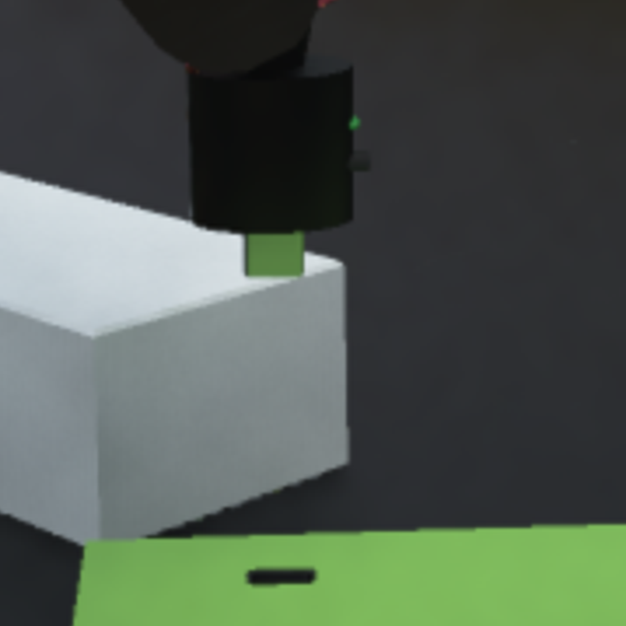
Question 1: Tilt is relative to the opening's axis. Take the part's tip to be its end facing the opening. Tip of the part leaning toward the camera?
No
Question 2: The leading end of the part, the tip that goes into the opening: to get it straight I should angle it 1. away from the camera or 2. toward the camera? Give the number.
2
